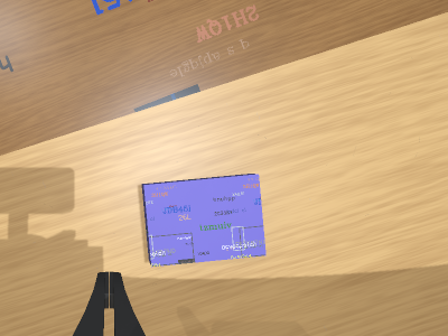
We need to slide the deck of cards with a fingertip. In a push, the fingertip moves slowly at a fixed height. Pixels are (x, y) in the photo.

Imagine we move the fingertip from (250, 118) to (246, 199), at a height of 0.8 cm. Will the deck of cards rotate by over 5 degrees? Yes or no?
Yes
